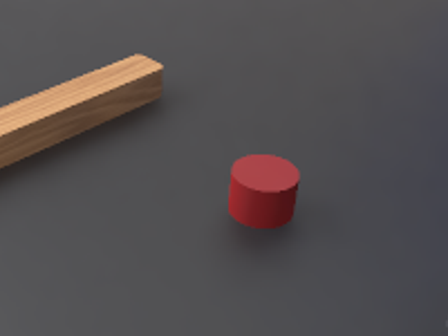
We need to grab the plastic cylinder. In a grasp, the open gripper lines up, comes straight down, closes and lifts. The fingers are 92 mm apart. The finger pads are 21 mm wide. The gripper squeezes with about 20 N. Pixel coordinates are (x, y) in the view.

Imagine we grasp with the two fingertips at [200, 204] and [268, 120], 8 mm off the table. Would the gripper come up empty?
Yes
